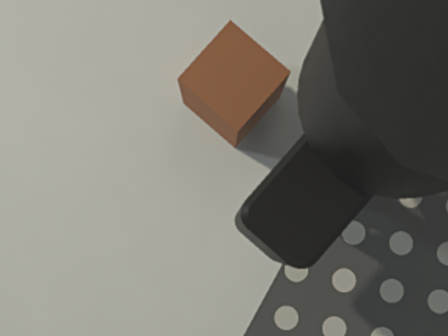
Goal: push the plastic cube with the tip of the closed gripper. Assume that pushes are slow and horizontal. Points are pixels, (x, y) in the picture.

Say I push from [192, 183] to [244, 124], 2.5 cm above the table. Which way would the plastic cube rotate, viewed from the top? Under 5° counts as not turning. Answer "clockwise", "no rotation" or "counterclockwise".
counterclockwise
